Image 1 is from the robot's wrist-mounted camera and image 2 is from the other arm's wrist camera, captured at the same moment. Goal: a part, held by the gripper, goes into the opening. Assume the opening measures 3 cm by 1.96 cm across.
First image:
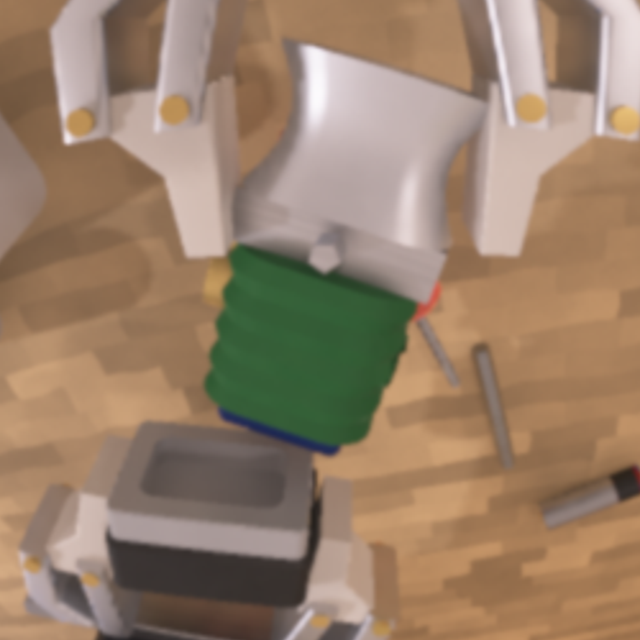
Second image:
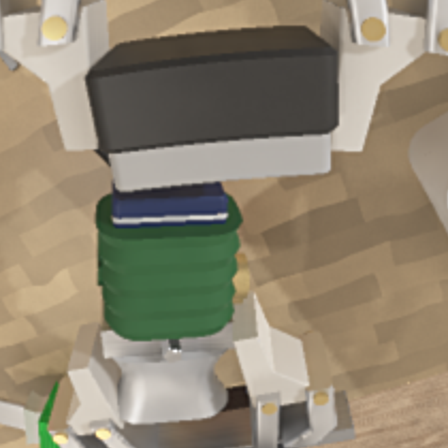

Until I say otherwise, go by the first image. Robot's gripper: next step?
Swing the part's back end 9° left, pivoting on its tip. Turn it 10° counterclockwise, as seen from its back end. Shift the part 14.1 mm left and 6.5 mm toward the camera. Then push it straight in.

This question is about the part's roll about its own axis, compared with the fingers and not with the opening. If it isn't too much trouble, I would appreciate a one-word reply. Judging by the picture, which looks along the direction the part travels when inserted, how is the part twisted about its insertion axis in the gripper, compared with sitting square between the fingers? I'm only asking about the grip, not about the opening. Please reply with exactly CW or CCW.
CW

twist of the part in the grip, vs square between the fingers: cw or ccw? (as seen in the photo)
cw
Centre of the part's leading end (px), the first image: (284, 418)
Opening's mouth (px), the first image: (215, 470)
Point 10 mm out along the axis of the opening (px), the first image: (215, 433)
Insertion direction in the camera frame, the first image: [-0.14, 0.76, 0.63]
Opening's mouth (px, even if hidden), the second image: (221, 152)
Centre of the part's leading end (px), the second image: (168, 183)
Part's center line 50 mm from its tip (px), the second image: (168, 343)
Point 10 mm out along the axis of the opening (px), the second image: (226, 194)
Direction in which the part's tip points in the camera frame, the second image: [0.05, -0.77, -0.63]
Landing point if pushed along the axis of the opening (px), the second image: (162, 146)
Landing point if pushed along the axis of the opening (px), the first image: (281, 453)
